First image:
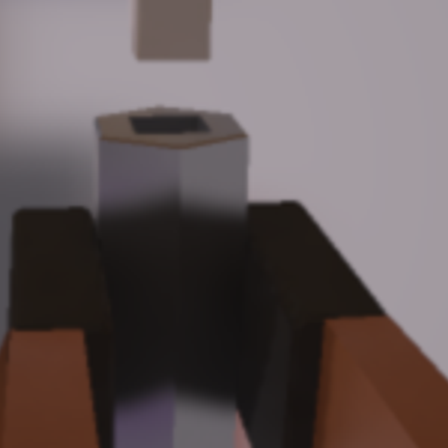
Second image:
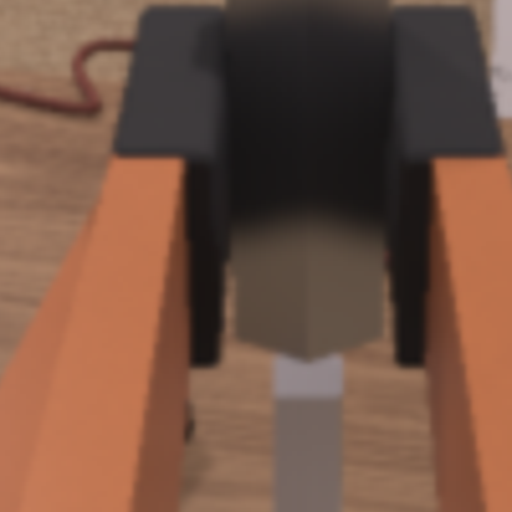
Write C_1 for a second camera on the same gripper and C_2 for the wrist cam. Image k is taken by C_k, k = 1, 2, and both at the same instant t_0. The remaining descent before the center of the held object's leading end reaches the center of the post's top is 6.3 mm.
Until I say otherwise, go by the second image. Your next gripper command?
It's lined up and straight, so push it straight on.
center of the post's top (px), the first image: (169, 54)
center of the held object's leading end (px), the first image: (169, 124)
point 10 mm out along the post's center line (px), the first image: (168, 164)
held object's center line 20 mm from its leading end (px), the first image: (165, 329)
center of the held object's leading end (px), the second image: (308, 318)
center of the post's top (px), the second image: (308, 375)
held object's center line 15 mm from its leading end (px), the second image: (308, 170)
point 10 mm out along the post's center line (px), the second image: (308, 283)
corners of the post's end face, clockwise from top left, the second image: (273, 356), (342, 356), (343, 396), (272, 396)
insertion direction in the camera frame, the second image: [0.00, 0.92, 0.40]
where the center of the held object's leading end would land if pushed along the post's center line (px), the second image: (308, 375)
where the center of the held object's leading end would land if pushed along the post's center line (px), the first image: (169, 54)

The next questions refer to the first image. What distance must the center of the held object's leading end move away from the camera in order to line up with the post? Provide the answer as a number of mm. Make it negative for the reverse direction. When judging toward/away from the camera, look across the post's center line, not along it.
0.0
